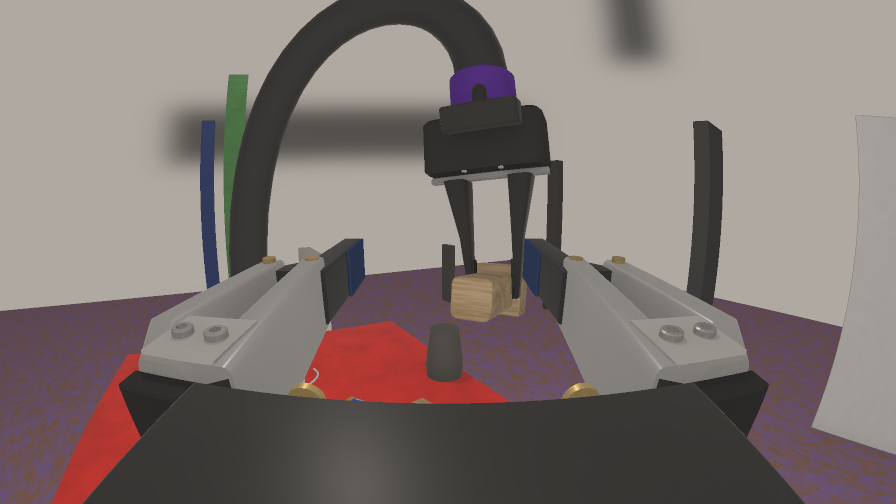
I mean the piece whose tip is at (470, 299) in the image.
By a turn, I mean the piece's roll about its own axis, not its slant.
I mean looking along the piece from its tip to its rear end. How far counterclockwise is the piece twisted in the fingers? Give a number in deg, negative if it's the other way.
-6

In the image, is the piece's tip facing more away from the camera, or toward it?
toward

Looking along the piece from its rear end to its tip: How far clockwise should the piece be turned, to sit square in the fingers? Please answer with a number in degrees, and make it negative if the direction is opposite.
6
